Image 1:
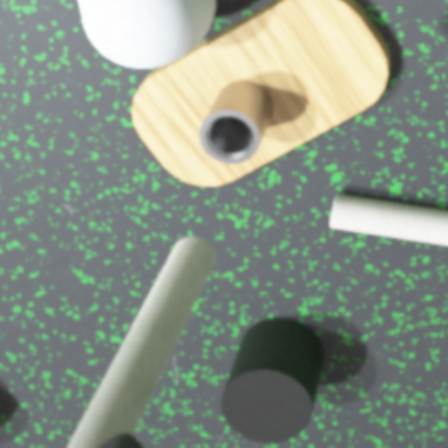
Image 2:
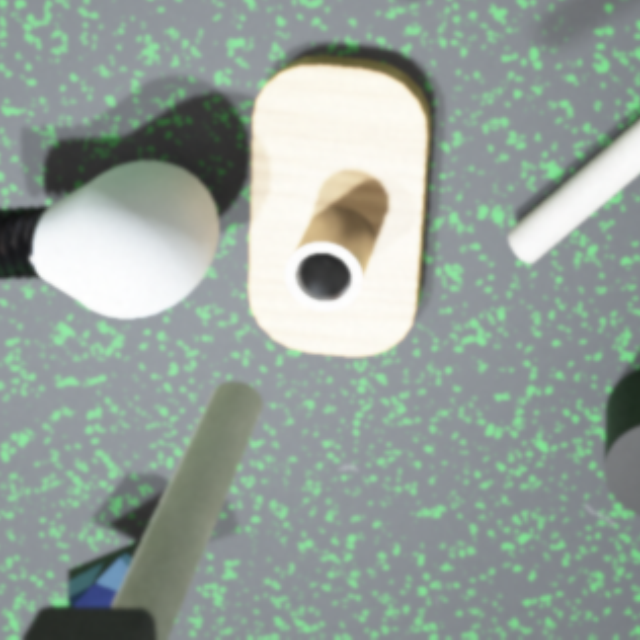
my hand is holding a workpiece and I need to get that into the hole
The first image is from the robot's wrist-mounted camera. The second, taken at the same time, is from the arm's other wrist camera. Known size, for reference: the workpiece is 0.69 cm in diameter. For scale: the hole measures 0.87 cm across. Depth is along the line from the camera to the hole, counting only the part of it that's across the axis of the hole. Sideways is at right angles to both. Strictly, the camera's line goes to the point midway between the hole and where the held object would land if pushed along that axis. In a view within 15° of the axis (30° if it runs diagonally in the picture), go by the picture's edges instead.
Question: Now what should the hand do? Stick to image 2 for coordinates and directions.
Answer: Swing the workpiece's tail end 4° towards the camera, pivoting on its tip. Shift the workpiece 4 mm right and 7 mm away from the camera. Then slide it straight in.
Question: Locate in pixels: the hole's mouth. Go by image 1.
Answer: [229, 137]
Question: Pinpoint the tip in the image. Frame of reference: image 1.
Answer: [195, 254]
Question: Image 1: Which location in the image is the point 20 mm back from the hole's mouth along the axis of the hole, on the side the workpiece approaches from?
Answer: [197, 203]
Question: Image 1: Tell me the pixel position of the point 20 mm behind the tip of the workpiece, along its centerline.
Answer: [140, 363]
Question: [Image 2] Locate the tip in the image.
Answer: [236, 402]
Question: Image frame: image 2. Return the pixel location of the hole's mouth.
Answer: [323, 277]
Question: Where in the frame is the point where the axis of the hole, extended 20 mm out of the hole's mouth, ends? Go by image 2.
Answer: [287, 358]
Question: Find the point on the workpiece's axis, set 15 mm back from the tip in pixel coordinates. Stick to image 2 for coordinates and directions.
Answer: [193, 500]
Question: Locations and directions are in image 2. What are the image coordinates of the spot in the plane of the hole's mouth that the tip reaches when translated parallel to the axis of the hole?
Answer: [317, 233]
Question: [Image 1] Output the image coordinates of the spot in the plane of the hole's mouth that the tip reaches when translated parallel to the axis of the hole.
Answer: [258, 114]
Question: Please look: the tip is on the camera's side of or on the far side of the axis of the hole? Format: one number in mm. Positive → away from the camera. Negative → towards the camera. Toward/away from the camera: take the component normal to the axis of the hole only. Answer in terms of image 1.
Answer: -7
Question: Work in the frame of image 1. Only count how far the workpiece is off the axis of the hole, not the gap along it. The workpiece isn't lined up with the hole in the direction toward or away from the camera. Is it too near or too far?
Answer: Too near
